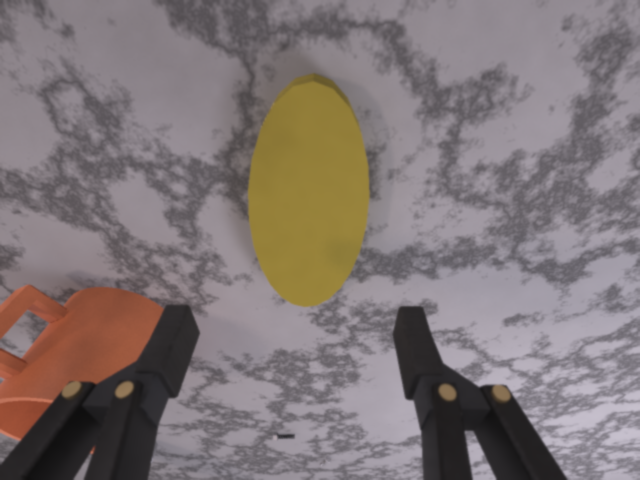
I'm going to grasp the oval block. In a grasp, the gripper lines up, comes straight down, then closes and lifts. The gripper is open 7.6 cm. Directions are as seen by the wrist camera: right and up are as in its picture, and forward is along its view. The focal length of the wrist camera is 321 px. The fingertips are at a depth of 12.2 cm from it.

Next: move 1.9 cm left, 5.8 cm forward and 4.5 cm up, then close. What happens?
A finger hits the oval block on the way in.

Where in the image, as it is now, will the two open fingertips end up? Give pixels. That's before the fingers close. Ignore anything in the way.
[202, 214] and [337, 215]

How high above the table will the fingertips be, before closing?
0.3 cm

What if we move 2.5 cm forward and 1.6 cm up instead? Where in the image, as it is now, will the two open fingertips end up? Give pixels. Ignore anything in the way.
[217, 270] and [382, 271]

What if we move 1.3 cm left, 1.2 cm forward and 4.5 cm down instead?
[176, 418] and [358, 420]

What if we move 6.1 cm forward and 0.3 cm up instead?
[237, 288] and [370, 289]

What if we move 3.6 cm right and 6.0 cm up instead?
[290, 163] and [490, 163]

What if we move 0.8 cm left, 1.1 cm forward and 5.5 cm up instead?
[186, 180] and [369, 181]

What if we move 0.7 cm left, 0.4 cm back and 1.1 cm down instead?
[173, 352] and [378, 354]

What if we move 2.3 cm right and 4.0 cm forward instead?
[271, 299] and [422, 300]

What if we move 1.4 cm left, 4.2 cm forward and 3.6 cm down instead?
[200, 369] and [348, 370]
